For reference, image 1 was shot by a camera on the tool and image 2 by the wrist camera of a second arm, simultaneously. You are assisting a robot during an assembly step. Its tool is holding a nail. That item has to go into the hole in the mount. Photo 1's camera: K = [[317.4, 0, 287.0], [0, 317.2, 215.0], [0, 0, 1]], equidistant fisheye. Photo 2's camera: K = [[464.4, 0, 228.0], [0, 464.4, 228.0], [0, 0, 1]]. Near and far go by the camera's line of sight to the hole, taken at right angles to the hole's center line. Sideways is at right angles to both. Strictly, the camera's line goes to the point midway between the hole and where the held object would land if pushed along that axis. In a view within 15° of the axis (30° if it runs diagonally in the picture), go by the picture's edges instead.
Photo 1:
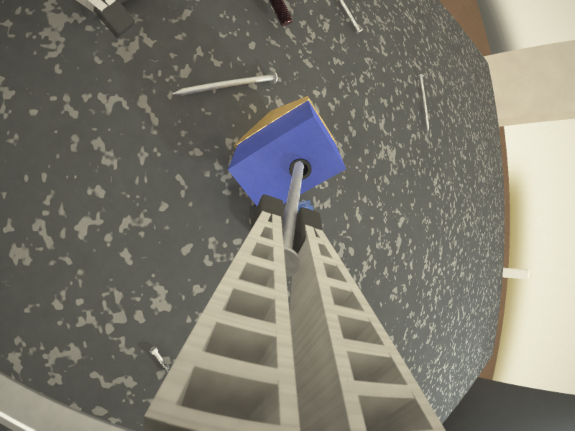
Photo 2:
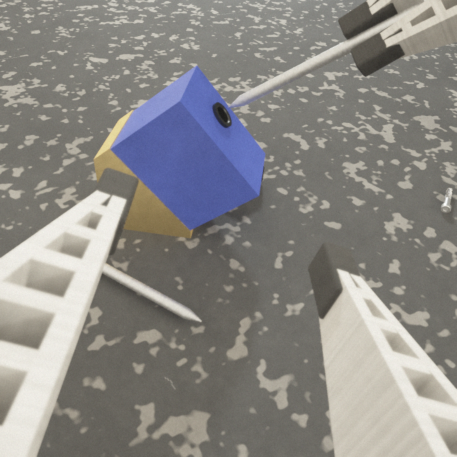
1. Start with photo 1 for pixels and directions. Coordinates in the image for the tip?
(299, 161)
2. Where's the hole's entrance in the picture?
(300, 169)
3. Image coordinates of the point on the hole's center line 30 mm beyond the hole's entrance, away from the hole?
(303, 200)
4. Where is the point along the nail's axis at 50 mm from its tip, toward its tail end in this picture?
(290, 215)
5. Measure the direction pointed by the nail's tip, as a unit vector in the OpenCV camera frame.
[0.10, -0.49, 0.86]
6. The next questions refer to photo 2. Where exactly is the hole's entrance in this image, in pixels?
(223, 114)
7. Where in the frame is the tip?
(228, 107)
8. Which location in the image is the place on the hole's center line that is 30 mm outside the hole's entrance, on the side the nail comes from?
(287, 73)
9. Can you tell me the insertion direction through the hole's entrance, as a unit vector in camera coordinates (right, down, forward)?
[-0.79, 0.38, 0.49]
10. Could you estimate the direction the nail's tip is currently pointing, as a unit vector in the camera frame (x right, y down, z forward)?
[-0.81, 0.27, 0.52]
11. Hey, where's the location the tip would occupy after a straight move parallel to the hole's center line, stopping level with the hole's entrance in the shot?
(216, 115)
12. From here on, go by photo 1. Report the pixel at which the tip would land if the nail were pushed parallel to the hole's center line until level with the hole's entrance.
(299, 156)
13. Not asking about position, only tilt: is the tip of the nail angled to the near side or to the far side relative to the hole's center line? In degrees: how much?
Far side, 3°
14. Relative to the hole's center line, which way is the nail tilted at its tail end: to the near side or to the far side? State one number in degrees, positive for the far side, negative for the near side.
-3
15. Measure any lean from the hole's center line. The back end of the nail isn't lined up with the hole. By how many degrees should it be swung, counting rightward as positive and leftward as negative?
+5°
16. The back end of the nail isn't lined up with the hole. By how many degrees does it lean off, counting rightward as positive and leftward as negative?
-5°
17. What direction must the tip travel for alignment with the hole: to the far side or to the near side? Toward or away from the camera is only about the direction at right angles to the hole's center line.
Far side
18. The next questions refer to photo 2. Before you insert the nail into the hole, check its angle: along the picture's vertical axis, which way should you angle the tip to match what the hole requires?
Down
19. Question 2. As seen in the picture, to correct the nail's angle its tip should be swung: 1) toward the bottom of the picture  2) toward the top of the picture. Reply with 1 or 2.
1
